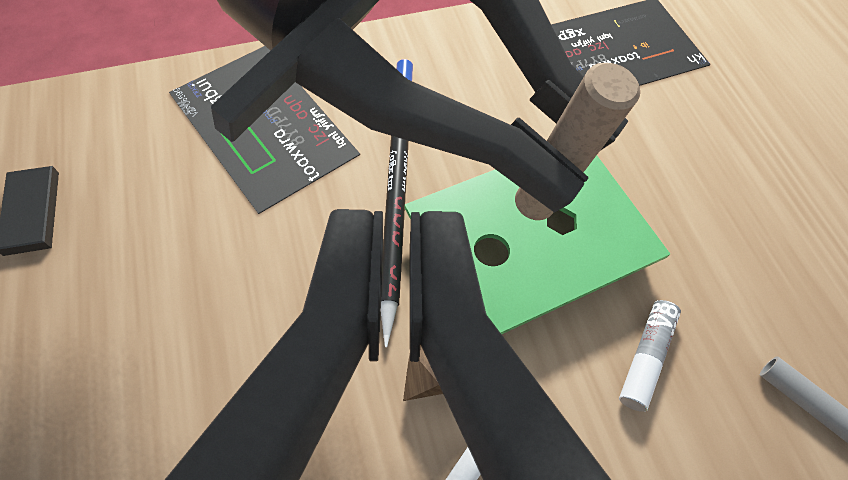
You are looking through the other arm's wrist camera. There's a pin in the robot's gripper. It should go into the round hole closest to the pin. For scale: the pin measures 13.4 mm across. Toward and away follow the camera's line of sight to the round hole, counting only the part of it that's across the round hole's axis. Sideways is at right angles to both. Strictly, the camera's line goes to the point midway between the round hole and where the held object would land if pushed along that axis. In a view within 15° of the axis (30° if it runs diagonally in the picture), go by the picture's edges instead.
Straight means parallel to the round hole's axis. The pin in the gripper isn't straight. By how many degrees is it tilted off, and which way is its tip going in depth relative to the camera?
2°, tip away from the camera

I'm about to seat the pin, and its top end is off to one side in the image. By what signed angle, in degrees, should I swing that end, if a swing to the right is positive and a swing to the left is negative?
-7°

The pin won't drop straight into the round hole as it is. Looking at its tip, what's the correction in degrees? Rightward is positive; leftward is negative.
+7°

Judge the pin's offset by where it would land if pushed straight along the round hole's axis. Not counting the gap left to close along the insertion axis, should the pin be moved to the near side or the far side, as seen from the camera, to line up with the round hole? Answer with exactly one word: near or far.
far

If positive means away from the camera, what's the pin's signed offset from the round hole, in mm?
-2.6 mm

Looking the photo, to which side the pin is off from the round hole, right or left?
Right
